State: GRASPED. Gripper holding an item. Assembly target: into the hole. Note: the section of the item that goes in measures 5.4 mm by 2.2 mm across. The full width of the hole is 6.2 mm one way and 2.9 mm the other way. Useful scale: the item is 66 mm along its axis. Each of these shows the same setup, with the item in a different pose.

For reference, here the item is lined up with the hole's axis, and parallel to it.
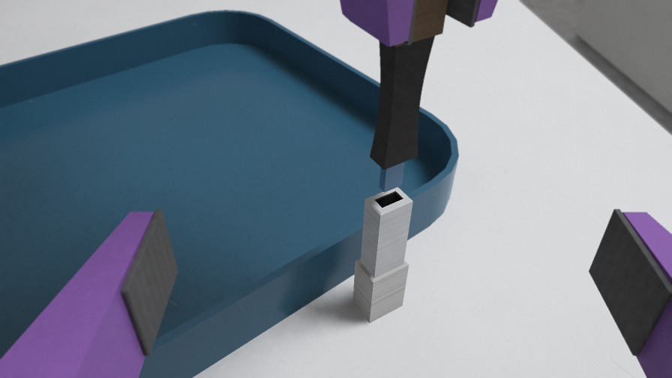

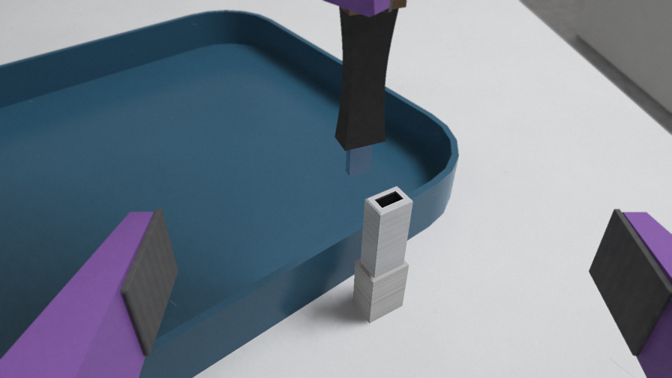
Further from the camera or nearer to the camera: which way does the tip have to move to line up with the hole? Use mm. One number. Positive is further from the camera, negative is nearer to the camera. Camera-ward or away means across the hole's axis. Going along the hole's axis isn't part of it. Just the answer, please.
3
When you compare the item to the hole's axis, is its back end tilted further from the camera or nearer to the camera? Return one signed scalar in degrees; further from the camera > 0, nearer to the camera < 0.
0
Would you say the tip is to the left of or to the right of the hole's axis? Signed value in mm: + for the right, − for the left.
-8
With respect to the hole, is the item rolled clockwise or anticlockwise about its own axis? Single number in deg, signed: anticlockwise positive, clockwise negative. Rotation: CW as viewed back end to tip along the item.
-9
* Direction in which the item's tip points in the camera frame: [-0.03, 0.76, 0.65]
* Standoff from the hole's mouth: 11 mm

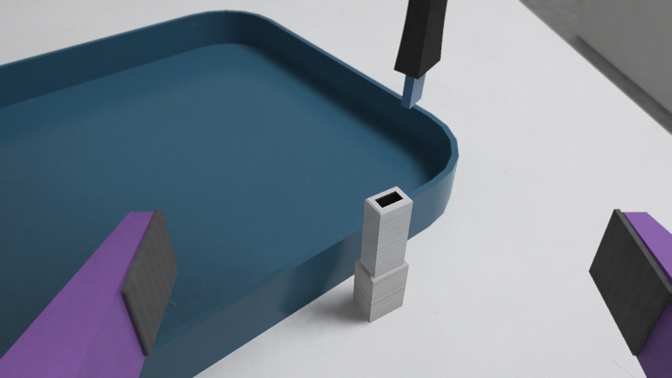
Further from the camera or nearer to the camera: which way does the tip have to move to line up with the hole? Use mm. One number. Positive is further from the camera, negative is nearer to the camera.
-2
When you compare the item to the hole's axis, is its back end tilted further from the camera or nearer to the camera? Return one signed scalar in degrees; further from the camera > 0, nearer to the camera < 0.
-3
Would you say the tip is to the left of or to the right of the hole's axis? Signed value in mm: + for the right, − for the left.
2
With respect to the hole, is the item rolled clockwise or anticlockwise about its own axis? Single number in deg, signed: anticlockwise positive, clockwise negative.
23
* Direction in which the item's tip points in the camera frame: [-0.05, 0.72, 0.69]
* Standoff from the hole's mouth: 27 mm

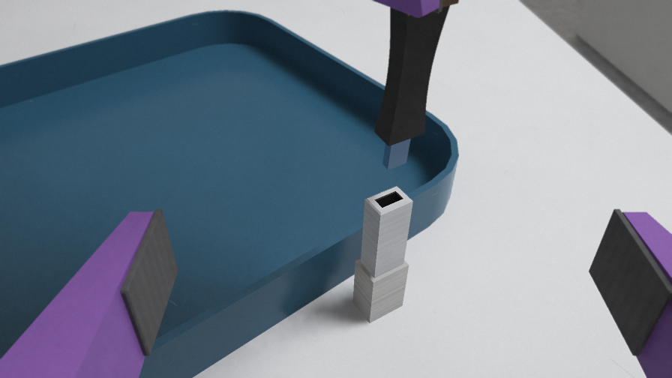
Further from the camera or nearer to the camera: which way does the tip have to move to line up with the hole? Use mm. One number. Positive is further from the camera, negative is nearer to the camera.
0
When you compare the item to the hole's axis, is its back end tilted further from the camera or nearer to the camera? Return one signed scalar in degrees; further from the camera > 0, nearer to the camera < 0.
-3
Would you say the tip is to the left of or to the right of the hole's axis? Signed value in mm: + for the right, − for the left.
0
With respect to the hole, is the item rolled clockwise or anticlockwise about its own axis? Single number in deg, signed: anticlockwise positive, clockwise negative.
-1
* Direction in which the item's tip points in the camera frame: [-0.05, 0.72, 0.69]
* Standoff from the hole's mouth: 11 mm

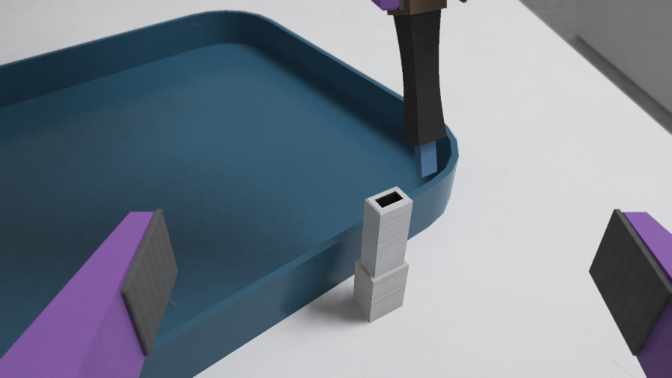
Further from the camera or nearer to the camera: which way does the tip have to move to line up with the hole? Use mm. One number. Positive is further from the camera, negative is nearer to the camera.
-9
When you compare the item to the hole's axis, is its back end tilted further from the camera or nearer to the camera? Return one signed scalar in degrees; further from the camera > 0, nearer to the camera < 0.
18
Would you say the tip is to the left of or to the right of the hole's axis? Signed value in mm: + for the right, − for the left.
9
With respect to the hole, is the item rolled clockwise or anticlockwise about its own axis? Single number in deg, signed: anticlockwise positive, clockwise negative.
5
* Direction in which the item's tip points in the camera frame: [0.12, 0.92, 0.37]
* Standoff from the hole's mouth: 3 mm
